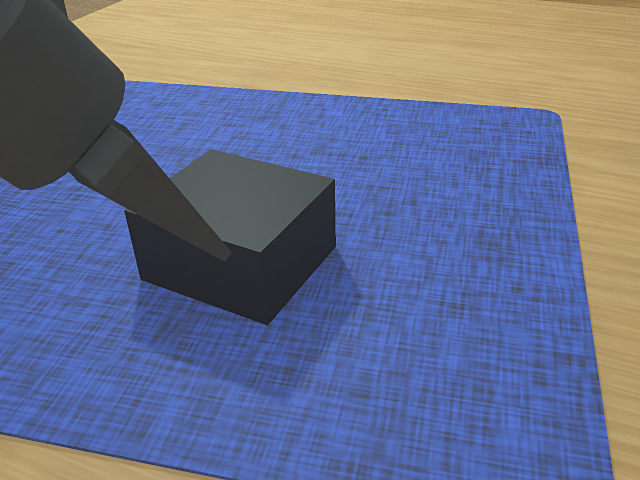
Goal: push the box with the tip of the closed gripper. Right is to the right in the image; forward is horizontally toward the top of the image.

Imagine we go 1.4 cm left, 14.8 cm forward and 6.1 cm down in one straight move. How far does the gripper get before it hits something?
About 8.8 cm
